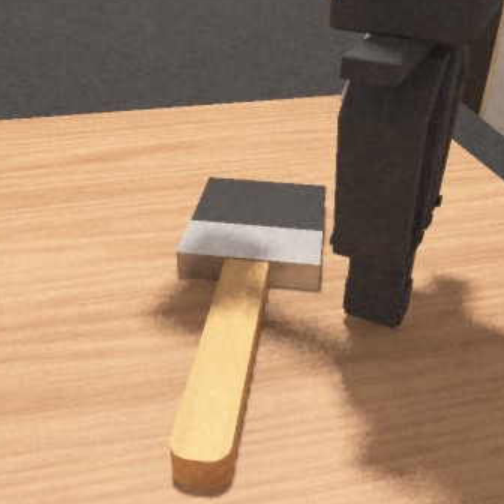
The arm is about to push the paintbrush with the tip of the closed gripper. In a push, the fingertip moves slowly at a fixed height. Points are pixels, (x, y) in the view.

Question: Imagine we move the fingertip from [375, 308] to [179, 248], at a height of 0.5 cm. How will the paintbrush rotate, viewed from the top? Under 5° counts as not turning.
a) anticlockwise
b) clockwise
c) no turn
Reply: b
